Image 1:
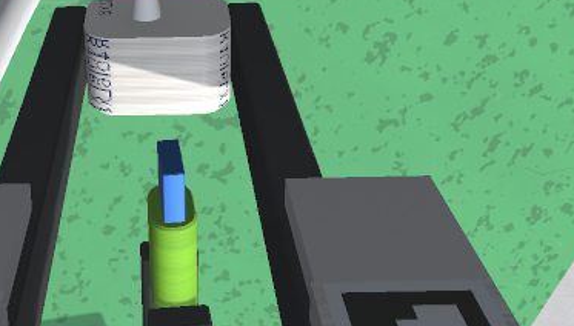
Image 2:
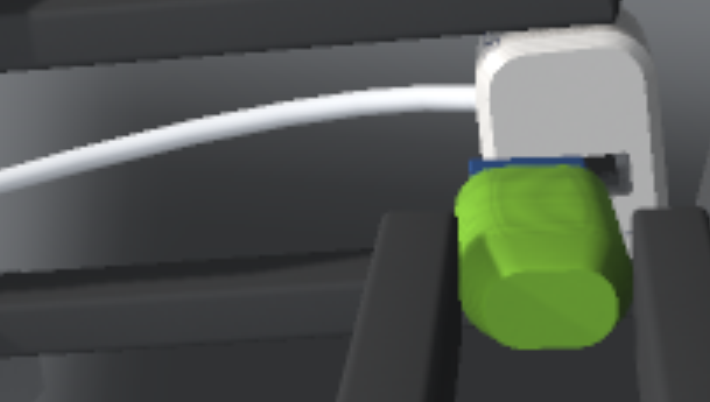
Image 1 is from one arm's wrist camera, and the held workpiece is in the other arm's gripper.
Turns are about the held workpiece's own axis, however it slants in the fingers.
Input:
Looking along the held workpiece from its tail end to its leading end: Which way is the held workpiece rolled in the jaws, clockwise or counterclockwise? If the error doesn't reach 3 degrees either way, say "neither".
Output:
neither
